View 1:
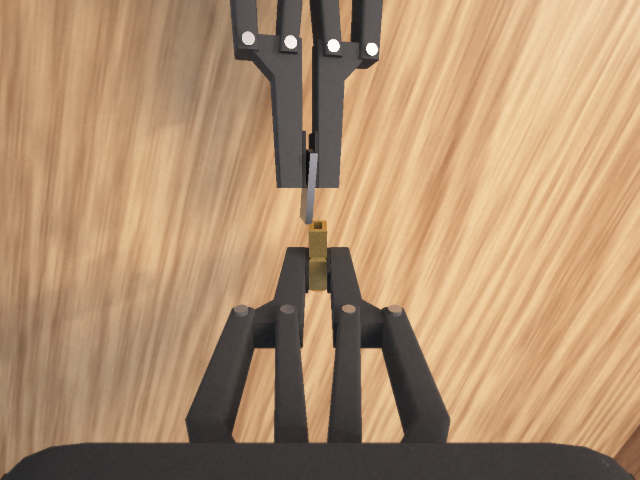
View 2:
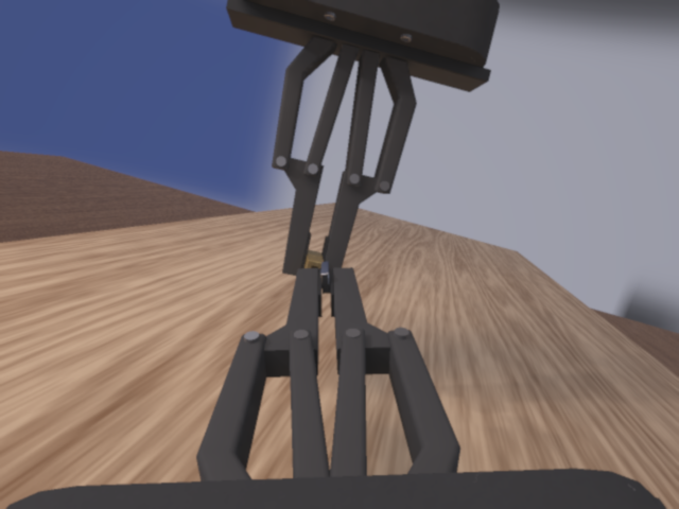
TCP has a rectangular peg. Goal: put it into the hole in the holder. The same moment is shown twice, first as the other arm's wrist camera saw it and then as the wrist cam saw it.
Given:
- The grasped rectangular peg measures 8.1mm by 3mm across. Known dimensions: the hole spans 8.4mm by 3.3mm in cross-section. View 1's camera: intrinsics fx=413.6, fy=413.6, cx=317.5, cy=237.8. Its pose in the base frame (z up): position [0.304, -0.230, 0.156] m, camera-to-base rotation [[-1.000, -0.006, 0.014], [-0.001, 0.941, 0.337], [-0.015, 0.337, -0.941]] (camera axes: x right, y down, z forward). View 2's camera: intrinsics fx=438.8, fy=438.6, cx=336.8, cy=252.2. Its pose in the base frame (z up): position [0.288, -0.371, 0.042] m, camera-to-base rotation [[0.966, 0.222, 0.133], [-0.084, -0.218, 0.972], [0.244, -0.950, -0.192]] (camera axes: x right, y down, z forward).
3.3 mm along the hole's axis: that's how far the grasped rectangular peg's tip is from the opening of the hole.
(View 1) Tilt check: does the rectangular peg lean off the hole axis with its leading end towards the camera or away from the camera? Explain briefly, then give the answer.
Leading end at (305, 220)
20 mm back along its center line: (309, 172)
If it were straight, that would be at (305, 172)
The difference has a component of 0.3 px towards the camera
At about 0.57 px/mm, that's 0.3 / 0.57 = 0.5 mm
Its back end leans asin(0.5 / 20) = 1° that way, so its leading end points away from the camera
Answer: away

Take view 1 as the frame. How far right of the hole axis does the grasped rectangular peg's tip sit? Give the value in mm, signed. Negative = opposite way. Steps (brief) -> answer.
Leading end at (305, 220), hole at (317, 225)
Gap along the axis ≈ 3.3 mm
Pushed straight in, it lands at (305, 228)
Its miss has a component of 12.1 px left
Scale that way ≈ 2.41 px/mm
Offset = 12.1 / 2.41 = 5.0 mm
Answer: -5.0

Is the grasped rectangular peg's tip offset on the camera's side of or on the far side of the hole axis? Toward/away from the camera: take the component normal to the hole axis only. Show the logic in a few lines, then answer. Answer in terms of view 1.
View 1: leading end at (305, 220), hole at (317, 225)
View 2: leading end at (326, 270), hole at (313, 274)
Let g be the gap along the axis, d the offset away from view 1's camera, and s the offset to the right in view 1
s ≈ -5.0 mm
In view 1 it looks 1.8 mm out along the axis: 0.94 g + 0.34 d + 0.01 s = 1.8
In view 2 it looks -1.0 mm out along the axis: 0.24 g + 0.91 d - 0.34 s = -1.0
Solving: g = 3.4 mm, d = -3.9 mm
Answer: camera's side

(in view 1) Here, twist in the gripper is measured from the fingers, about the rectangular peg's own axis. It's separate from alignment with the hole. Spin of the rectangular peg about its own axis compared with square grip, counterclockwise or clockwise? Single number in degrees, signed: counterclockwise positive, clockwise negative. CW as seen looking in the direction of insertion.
4

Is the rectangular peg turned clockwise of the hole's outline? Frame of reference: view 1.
No.
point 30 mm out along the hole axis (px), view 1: (317, 153)
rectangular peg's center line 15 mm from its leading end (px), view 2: (325, 276)
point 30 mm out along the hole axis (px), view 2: (316, 292)
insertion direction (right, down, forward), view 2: [-0.09, -0.19, 0.98]
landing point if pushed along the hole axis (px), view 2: (325, 268)

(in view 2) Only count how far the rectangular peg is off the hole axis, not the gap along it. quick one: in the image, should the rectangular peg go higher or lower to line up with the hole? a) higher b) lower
b
